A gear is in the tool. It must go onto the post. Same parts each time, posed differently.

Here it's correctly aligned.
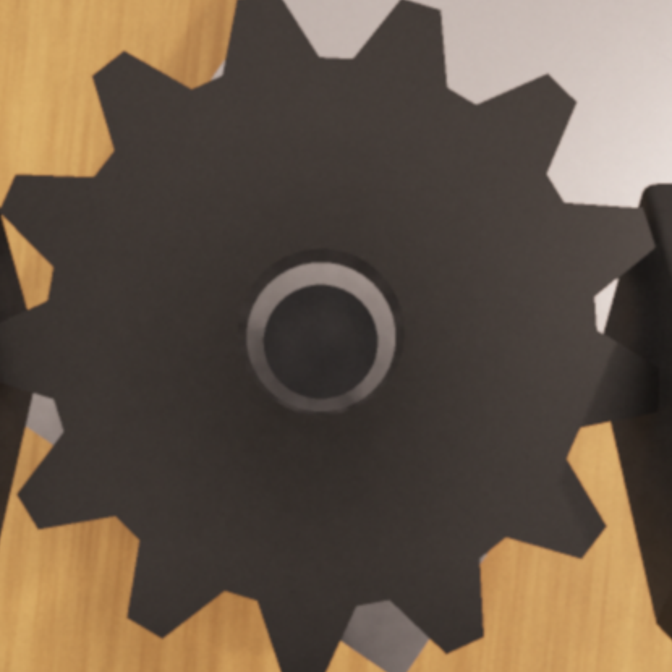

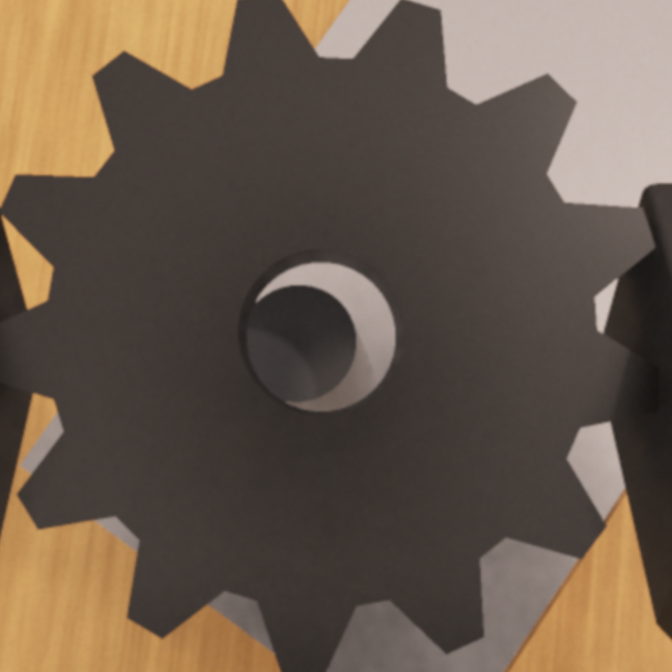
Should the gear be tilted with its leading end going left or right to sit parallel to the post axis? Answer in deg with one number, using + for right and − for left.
7.1
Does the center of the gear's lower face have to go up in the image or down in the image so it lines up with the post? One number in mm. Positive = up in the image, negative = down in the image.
0.9
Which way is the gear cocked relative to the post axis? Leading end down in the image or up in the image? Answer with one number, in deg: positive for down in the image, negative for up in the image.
-9.4
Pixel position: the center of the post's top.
(296, 342)
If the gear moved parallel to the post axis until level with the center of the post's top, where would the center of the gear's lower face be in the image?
(330, 351)

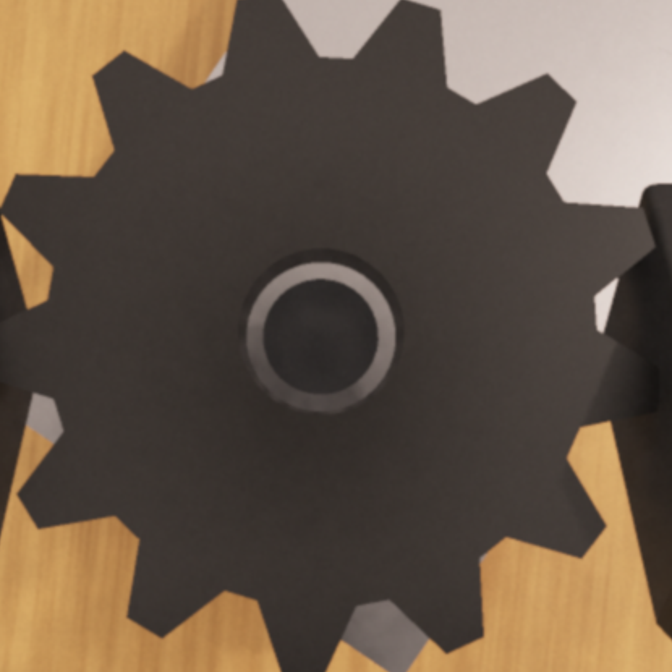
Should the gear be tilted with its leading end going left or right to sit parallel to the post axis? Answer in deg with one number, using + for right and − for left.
0.0
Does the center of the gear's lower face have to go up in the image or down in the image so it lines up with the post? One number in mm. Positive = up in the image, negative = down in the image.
0.4
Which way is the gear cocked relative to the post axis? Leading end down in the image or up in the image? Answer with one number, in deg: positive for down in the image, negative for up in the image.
0.1
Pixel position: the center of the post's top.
(320, 336)
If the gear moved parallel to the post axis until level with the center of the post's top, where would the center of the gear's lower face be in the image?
(320, 341)

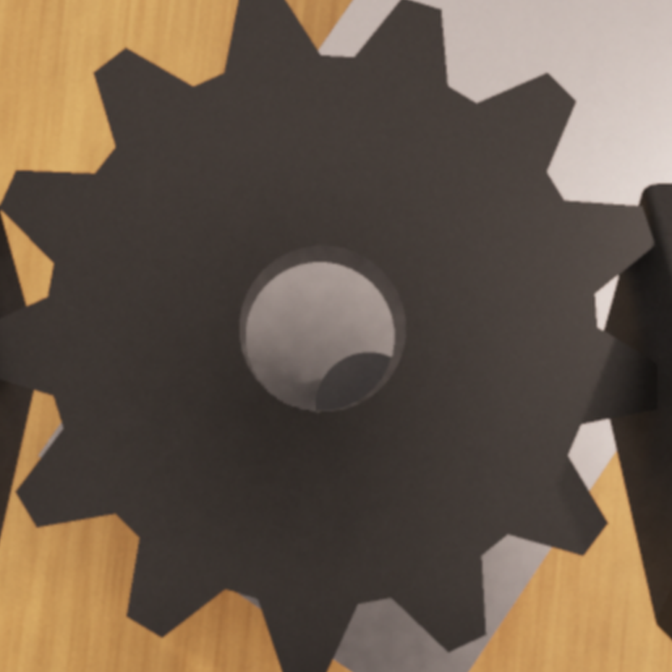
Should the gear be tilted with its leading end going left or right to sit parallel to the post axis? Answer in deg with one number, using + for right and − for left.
1.1
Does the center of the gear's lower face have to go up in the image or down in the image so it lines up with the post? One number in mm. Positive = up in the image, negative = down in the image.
-5.6
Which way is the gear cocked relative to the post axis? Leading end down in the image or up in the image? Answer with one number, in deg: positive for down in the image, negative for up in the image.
-0.8
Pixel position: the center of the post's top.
(369, 405)
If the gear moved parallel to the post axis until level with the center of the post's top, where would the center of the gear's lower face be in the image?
(319, 350)

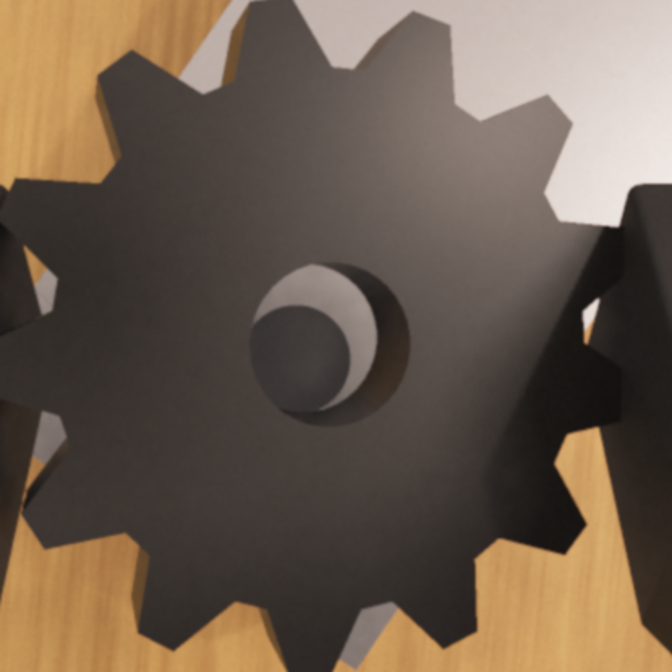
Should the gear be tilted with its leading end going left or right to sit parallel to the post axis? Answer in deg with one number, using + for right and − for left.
8.3
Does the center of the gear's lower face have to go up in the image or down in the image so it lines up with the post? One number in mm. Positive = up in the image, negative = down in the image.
-1.9
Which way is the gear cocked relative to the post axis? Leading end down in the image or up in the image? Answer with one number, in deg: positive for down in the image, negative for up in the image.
-3.4
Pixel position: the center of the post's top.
(296, 359)
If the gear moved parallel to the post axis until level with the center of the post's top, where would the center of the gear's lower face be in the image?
(295, 340)

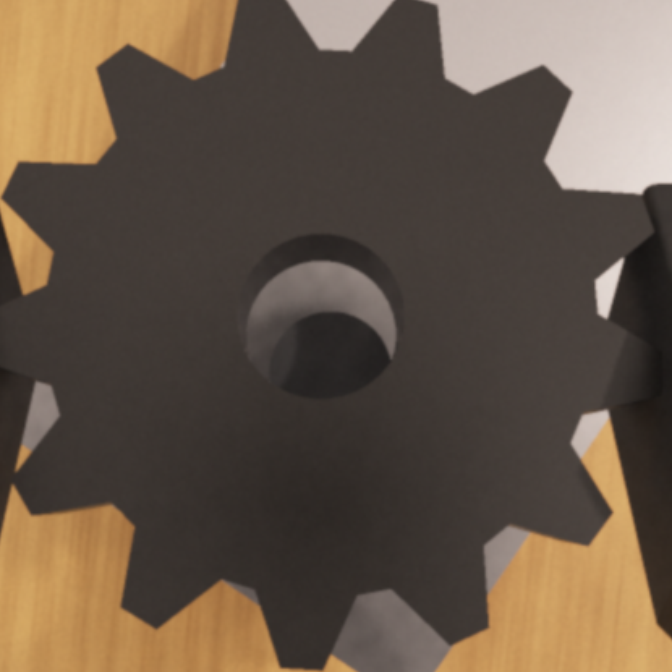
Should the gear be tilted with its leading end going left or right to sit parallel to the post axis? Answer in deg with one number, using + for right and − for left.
-0.2
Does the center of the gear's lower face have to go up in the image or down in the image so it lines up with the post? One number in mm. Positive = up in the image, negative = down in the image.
-3.3
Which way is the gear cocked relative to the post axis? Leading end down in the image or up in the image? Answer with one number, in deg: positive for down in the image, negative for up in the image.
7.0
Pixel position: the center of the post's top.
(330, 372)
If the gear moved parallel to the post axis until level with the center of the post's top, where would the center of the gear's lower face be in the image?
(320, 335)

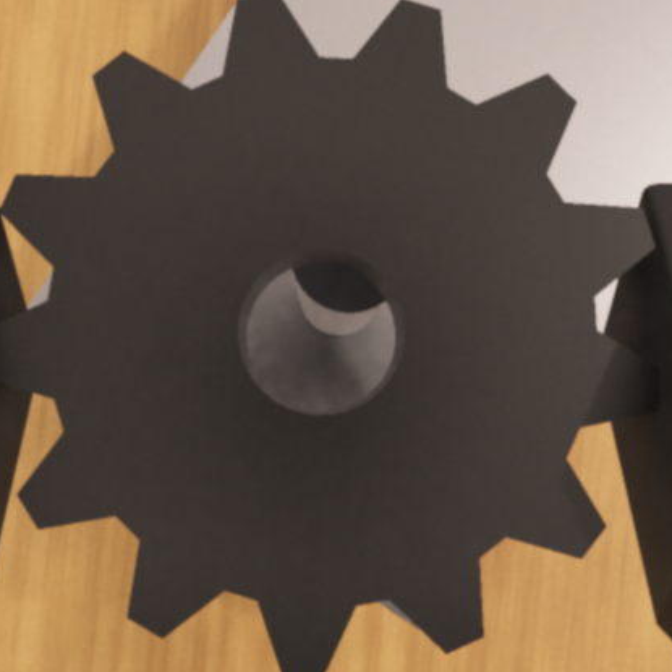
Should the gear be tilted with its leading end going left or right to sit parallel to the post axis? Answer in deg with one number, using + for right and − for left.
0.0
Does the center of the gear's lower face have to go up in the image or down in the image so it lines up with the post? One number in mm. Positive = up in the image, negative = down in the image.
7.9
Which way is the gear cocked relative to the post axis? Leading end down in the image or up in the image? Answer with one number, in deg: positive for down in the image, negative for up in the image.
0.0
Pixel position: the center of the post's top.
(349, 253)
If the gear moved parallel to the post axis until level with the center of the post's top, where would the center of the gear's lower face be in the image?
(320, 340)
